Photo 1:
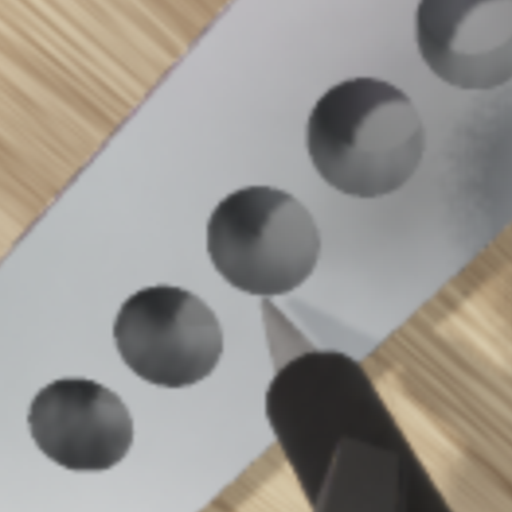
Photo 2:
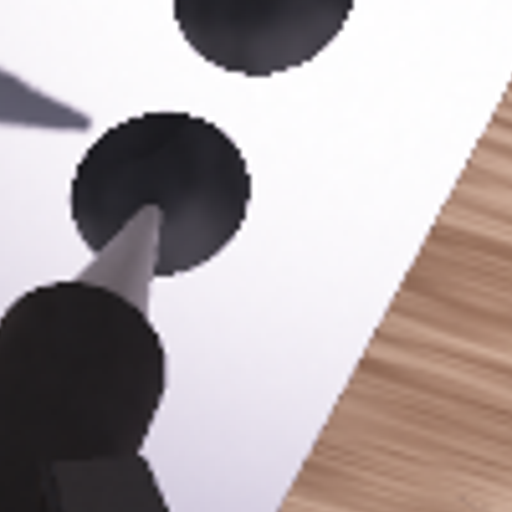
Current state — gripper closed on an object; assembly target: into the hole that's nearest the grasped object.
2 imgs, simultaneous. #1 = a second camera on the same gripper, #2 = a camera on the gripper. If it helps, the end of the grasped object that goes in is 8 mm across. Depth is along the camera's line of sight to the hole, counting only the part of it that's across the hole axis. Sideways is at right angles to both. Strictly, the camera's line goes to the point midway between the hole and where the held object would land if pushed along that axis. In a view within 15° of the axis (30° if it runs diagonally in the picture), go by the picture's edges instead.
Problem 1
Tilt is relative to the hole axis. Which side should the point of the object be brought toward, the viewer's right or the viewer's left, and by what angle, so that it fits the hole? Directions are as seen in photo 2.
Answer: The viewer's left, 20°
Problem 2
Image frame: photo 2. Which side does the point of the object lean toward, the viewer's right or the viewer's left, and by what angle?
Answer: The viewer's right, 20°
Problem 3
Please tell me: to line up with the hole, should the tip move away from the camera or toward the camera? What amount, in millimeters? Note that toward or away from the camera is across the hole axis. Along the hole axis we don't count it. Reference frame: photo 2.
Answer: 4 mm away
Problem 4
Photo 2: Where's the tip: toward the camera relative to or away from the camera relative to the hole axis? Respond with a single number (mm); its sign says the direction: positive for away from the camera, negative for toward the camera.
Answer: -4
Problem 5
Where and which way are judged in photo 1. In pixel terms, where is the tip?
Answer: [265, 303]
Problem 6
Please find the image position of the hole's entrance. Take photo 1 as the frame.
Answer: [263, 242]
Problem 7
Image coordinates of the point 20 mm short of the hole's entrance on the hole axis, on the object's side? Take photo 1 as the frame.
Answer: [243, 296]
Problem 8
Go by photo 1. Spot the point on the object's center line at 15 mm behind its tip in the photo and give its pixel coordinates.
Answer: [297, 361]
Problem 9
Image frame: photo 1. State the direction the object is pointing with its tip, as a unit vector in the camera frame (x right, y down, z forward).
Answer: [-0.34, -0.59, 0.73]
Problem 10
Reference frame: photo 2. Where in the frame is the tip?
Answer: [150, 214]
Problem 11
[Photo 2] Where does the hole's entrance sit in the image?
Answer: [160, 195]
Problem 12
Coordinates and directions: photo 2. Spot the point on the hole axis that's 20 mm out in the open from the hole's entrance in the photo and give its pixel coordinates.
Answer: [207, 309]
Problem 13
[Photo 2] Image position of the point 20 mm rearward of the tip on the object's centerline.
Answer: [91, 336]
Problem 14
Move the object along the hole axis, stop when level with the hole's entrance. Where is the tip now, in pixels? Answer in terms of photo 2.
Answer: [127, 155]
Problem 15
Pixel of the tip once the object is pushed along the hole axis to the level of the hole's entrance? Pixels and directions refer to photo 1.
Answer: [274, 274]
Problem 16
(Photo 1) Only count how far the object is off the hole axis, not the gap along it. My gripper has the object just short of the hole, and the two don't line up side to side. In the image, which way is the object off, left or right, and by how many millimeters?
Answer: Right, 3 mm
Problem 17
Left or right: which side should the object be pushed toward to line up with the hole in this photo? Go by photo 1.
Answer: left
